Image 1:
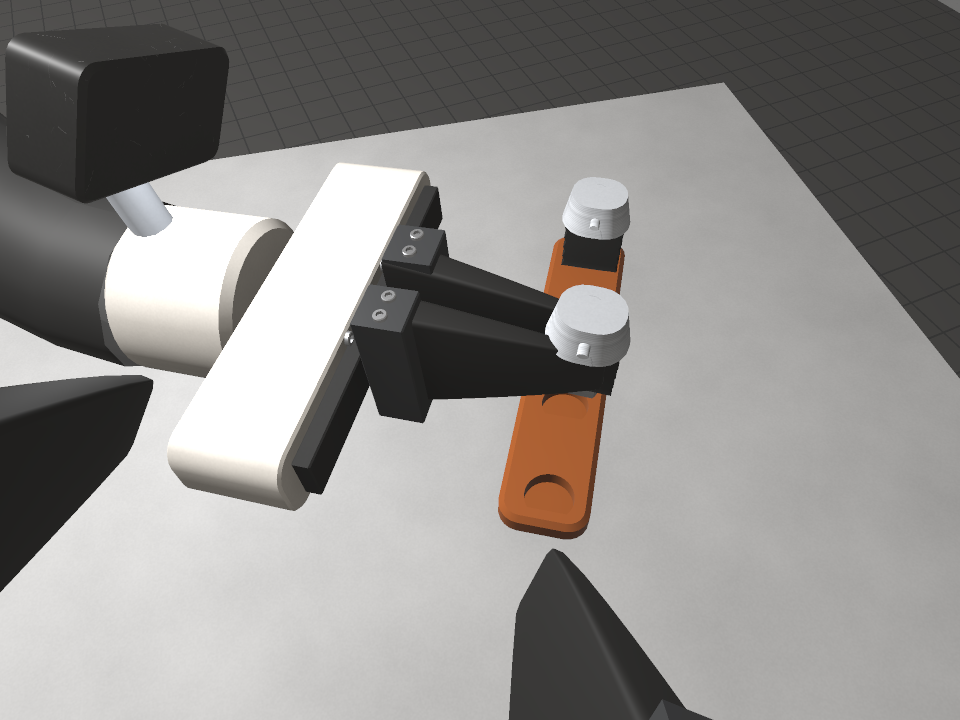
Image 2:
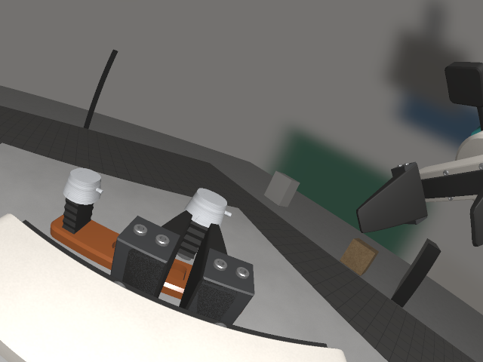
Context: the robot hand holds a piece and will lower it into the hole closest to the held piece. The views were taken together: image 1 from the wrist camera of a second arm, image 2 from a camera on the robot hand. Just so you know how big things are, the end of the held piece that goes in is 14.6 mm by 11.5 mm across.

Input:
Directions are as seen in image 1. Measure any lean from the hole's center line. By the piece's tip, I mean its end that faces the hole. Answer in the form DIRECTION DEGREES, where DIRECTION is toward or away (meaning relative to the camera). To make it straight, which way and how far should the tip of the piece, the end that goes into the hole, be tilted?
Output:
toward 2
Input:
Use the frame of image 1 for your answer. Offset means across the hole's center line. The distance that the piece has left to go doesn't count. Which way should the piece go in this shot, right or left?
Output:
It should go left.
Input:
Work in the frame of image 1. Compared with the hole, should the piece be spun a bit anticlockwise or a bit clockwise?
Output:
anticlockwise
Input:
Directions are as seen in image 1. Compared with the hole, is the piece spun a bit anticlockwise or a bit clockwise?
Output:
clockwise
